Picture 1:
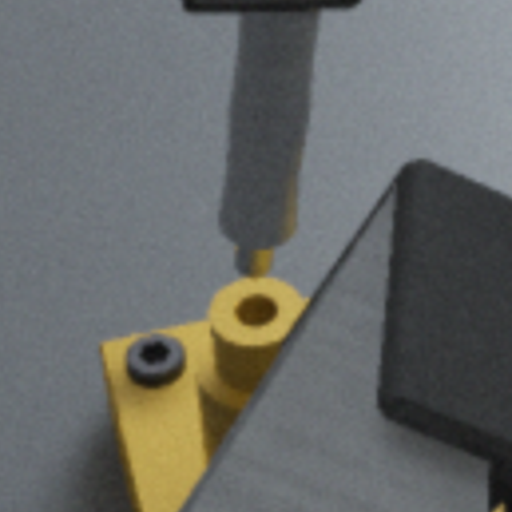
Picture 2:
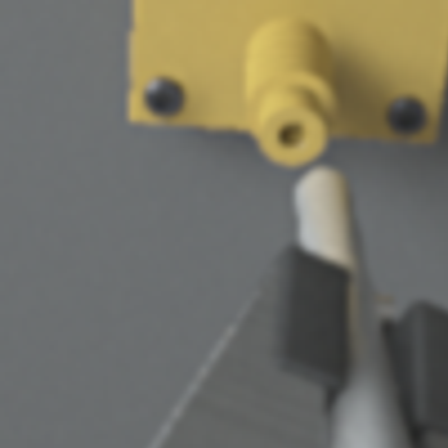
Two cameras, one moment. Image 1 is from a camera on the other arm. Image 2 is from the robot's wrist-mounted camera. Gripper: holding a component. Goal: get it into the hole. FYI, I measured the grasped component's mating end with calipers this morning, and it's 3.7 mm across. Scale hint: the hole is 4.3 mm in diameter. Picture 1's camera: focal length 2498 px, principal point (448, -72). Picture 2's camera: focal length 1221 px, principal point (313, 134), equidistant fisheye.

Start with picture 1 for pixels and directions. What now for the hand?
Tilt the component's rear end 8.1° left, pivoting on its tip. Shift the component 4 mm farther from the camera. Then push it straight in.
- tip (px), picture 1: (252, 268)
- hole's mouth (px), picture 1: (256, 310)
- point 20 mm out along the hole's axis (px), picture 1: (243, 161)
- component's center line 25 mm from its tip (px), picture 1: (274, 66)
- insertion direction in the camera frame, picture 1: [0.01, 0.80, 0.60]
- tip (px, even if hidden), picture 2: (320, 177)
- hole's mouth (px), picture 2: (292, 136)
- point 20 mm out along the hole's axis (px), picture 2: (295, 215)
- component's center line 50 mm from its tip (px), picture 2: (357, 385)
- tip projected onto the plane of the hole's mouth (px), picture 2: (318, 141)
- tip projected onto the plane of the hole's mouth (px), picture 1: (258, 337)
